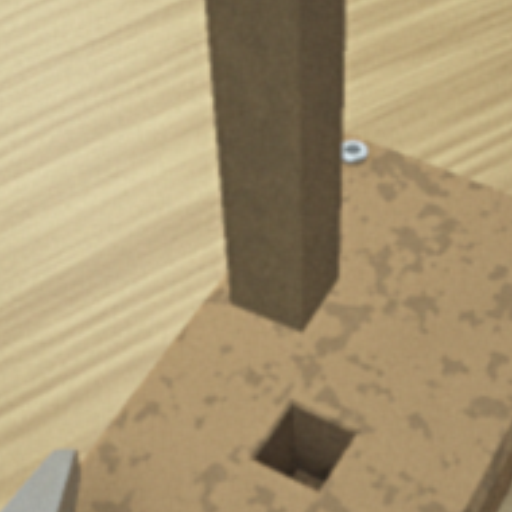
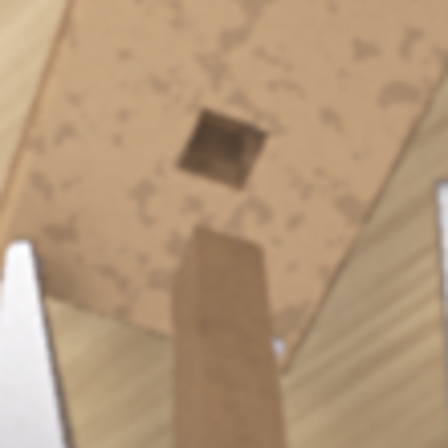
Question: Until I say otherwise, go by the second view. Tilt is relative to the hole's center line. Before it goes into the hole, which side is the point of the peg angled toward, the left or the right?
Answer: It's angled toward the left.

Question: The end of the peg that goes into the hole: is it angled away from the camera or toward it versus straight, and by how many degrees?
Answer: Away from the camera, 3°

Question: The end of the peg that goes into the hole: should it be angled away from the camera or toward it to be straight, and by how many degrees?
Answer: Toward the camera, 3°

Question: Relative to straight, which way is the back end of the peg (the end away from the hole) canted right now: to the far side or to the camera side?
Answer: Camera side

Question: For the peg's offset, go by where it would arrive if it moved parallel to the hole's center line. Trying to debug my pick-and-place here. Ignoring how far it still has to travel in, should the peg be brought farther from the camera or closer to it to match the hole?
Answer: Farther

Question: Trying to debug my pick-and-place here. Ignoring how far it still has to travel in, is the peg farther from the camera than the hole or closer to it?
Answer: Closer

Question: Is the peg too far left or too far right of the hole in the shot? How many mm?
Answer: Left, 1.0 mm

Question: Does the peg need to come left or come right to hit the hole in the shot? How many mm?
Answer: Right, 1.0 mm
